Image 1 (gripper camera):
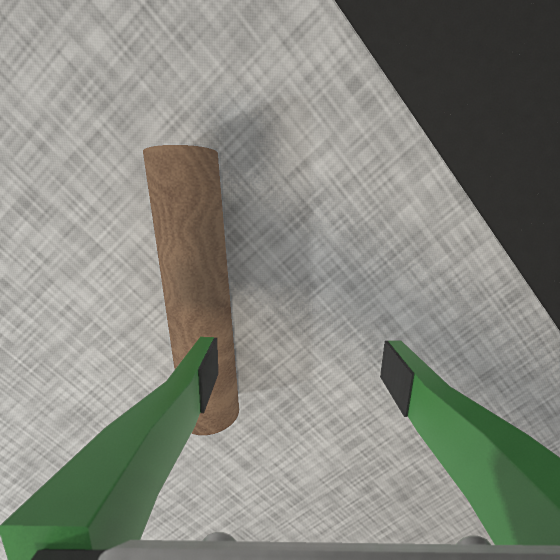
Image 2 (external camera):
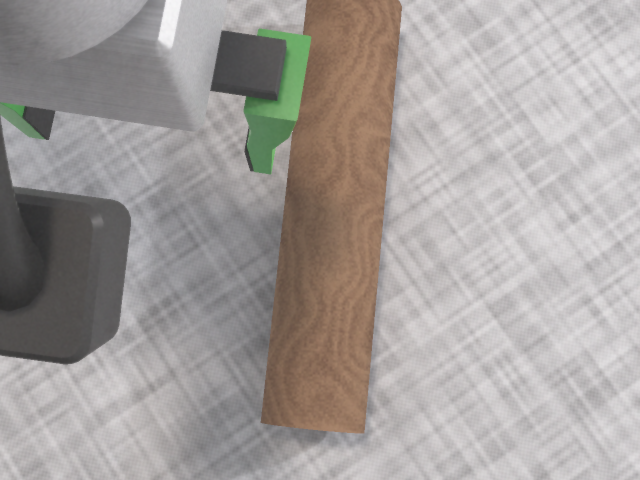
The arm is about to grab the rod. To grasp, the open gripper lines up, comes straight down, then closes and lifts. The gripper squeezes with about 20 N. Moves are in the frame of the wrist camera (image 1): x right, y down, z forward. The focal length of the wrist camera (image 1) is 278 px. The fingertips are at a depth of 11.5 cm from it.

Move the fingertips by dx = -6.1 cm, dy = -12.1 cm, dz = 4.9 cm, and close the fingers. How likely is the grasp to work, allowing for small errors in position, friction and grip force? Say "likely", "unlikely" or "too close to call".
unlikely

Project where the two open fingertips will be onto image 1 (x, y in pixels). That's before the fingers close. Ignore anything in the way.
(133, 127) and (248, 130)
